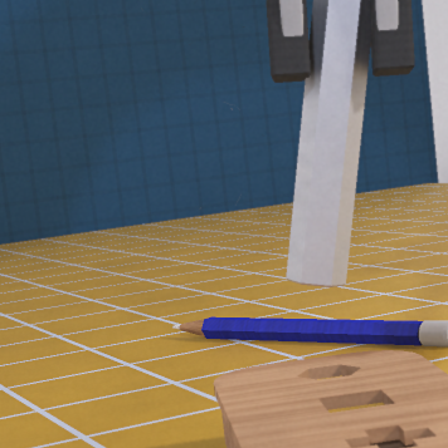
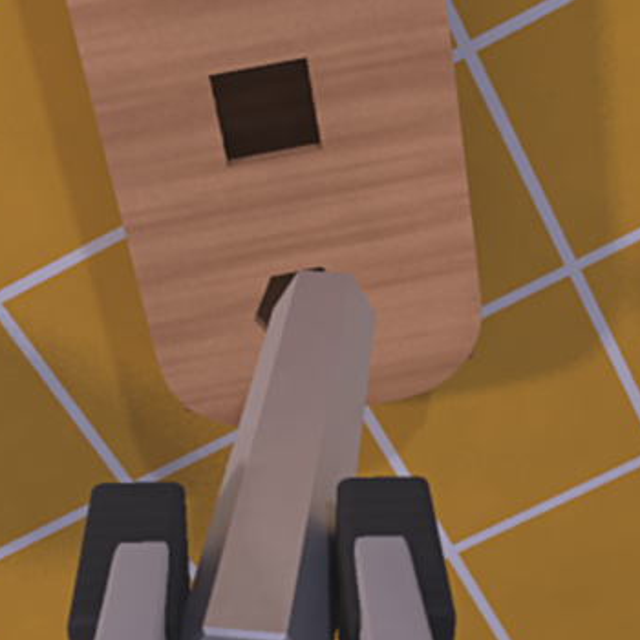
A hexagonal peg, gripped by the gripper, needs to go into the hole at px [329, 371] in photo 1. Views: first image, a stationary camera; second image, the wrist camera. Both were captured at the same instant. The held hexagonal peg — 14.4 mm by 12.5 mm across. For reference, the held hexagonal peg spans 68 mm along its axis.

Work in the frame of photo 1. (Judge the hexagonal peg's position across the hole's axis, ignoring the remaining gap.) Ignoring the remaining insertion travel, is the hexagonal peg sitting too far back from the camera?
No.

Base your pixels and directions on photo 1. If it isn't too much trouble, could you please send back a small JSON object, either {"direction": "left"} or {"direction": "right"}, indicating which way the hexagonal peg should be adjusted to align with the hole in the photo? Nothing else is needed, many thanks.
{"direction": "right"}

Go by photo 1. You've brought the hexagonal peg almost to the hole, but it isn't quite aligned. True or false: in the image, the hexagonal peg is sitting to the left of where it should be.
True

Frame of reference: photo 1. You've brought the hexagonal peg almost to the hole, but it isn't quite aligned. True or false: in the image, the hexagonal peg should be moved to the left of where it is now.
False

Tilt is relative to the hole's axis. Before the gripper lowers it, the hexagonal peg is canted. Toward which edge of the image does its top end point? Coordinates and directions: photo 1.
Right

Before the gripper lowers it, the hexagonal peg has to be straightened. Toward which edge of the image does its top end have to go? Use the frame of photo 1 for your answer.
Left
